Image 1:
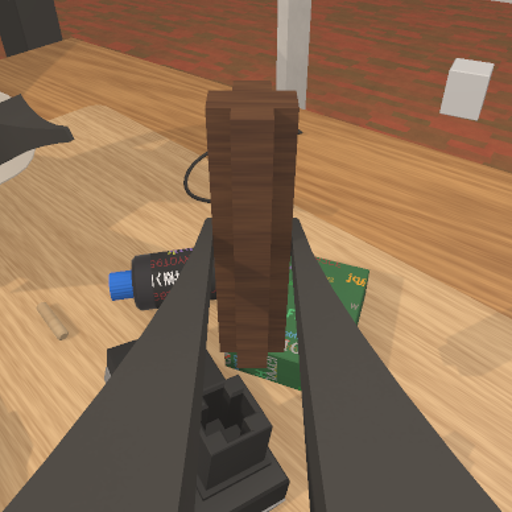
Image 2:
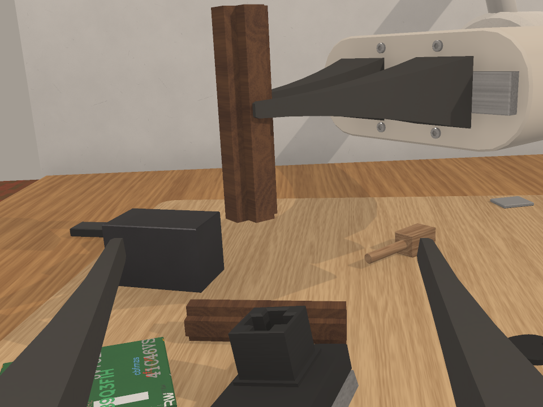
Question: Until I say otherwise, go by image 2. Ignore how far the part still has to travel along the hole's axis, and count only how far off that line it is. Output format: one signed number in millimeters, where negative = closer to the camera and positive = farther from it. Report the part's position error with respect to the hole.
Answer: 5.7
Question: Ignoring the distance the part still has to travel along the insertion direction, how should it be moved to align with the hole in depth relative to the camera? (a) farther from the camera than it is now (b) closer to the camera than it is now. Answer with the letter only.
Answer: b
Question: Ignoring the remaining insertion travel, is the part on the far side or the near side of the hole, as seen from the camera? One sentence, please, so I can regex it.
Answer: It is on the far side.
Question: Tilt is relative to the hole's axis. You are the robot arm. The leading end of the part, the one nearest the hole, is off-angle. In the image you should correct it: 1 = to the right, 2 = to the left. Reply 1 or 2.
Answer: 1
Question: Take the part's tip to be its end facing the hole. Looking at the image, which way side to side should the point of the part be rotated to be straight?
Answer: Right
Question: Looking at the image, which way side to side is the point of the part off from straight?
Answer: Left
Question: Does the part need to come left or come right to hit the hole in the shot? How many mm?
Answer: Left, 3.0 mm
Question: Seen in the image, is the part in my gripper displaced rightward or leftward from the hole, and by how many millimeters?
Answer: Rightward, 3.0 mm
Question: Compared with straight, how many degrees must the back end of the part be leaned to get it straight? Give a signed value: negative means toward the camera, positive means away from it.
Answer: +4°
